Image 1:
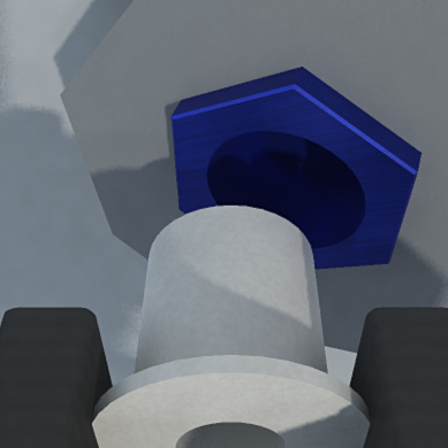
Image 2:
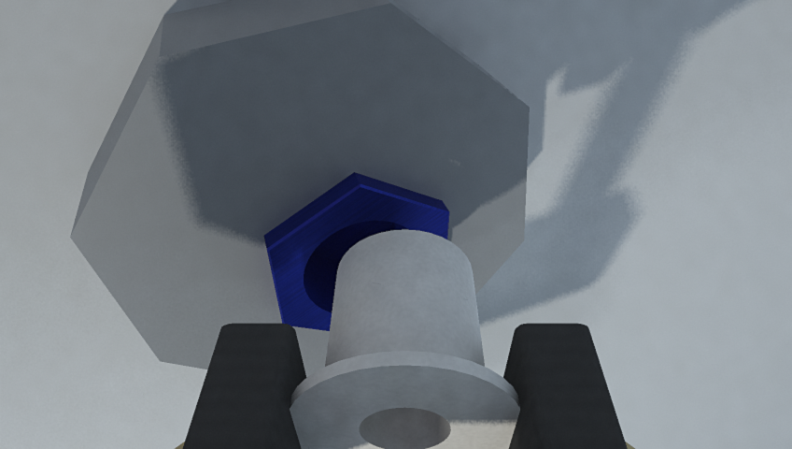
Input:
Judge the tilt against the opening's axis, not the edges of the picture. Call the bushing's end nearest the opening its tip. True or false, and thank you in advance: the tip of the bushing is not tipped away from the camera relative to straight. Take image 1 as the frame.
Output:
False
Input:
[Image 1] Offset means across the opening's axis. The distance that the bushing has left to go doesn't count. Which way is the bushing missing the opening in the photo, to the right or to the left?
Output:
It's missing it to the left.
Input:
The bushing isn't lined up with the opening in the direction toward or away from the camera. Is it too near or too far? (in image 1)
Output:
Too far
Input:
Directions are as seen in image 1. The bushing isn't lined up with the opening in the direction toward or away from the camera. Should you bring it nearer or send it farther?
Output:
Nearer
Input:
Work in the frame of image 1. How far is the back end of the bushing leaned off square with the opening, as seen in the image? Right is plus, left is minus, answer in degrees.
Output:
17°
